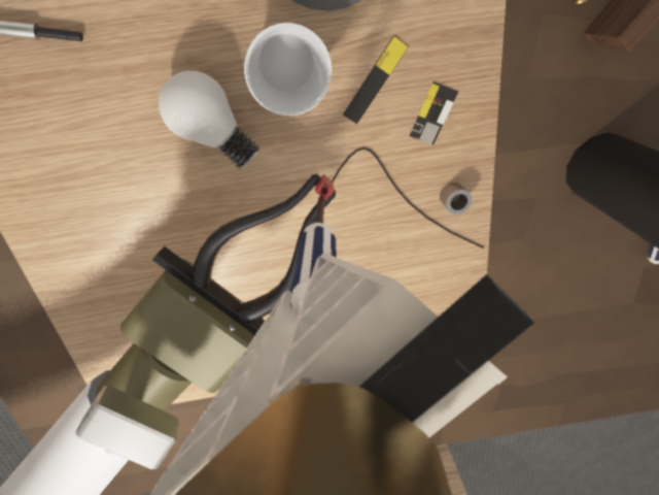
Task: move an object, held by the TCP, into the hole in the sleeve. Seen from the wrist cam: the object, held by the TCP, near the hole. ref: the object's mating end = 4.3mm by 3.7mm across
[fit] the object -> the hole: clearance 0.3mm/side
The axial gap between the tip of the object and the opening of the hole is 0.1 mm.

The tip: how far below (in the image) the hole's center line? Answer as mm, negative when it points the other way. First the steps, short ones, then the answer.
Tip at [321, 198], hole at [324, 190]
Gap along the axis ≈ 0.1 mm
Pushed straight in, it lands at [321, 198]
Its miss has a component of 7.7 px toward the bottom of the picture
Scale that way ≈ 1.61 px/mm
Offset = 7.7 / 1.61 = 4.8 mm
So: 4.8
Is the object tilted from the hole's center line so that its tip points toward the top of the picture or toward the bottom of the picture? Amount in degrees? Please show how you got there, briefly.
Tip at [321, 198]
50 mm back along its center line: [319, 223]
If it were straight, that would be at [319, 223]
The difference has a component of 0.0 px toward the top of the picture
At about 1.9 px/mm, that's 0.0 / 1.9 = 0.0 mm
Its back end leans asin(0.0 / 50) = 0° that way
So: 0°
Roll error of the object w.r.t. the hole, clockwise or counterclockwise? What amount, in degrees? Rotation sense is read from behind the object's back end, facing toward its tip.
Unclear from this view: probably between 15° clockwise and 20° counterclockwise. A closer look or another angle would help.
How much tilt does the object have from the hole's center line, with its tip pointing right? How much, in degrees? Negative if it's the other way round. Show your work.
Tip at [321, 198]
50 mm back along its center line: [319, 223]
If it were straight, that would be at [319, 223]
The difference has a component of 0.0 px left
At about 1.98 px/mm, that's 0.0 / 1.98 = 0.0 mm
Its back end leans asin(0.0 / 50) = 0° that way
So: 0
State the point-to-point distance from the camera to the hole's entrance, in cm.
27.2 cm
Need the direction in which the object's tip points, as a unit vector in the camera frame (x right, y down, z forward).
[0.00, -0.35, 0.94]
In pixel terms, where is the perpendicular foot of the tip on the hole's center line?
[324, 191]
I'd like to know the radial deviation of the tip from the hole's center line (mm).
5.2 mm
